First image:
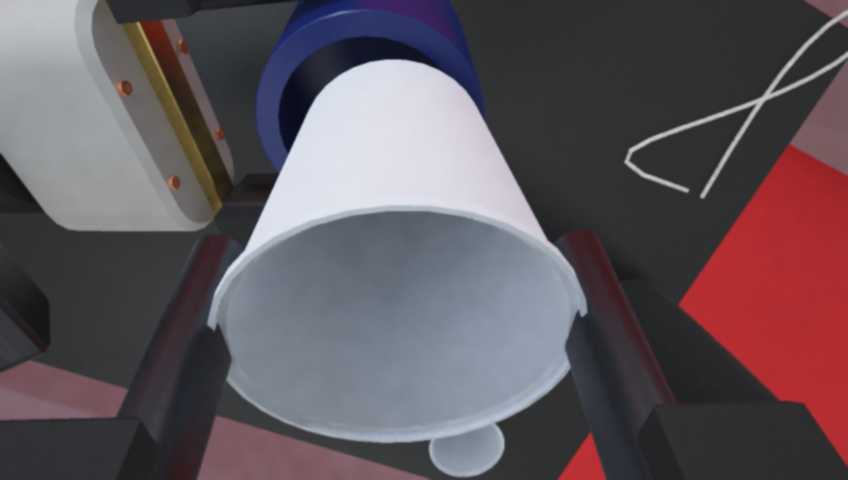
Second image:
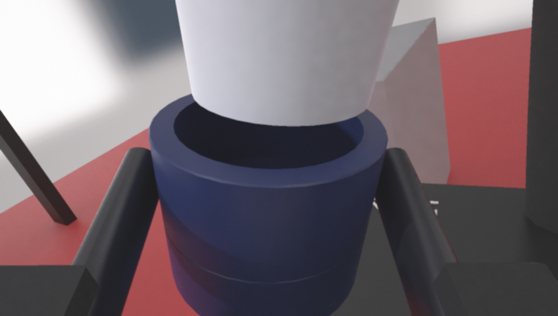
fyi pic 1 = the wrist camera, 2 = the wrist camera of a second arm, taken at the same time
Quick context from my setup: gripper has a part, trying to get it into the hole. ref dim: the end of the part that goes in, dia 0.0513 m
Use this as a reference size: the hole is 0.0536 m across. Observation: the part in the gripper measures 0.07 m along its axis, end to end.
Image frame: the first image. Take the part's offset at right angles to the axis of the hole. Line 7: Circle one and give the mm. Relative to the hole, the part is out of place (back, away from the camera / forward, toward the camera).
Back, away from the camera, 1.9 mm
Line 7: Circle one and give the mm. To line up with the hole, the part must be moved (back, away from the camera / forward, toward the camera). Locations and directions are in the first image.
Forward, toward the camera, 1.9 mm
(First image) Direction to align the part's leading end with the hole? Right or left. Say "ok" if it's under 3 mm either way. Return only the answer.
Left
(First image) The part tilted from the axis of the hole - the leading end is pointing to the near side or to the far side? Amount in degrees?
0°
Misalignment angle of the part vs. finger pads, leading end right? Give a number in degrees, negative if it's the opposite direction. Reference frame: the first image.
-1
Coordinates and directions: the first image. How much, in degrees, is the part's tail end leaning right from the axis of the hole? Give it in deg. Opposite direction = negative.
1
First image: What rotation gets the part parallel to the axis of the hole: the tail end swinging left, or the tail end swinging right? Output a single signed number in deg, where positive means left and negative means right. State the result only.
1
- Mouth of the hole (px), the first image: (371, 129)
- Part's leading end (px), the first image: (394, 148)
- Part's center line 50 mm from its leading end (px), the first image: (398, 272)
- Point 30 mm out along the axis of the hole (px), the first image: (367, 189)
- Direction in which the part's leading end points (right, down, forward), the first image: [-0.05, -0.66, 0.75]
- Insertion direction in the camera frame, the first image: [-0.04, -0.65, 0.76]
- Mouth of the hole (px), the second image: (269, 119)
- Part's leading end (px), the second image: (281, 90)
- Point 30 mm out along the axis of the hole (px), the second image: (273, 6)
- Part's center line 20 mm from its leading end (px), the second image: (285, 17)
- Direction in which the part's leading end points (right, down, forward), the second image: [-0.04, 0.87, 0.49]
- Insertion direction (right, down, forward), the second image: [-0.04, 0.86, 0.51]
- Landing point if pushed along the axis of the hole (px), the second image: (280, 111)
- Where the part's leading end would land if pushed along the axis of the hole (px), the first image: (394, 136)
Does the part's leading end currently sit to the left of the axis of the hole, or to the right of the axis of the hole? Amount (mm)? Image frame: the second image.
Right, 3.1 mm
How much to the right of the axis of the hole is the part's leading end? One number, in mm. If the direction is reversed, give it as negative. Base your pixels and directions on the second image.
3.1
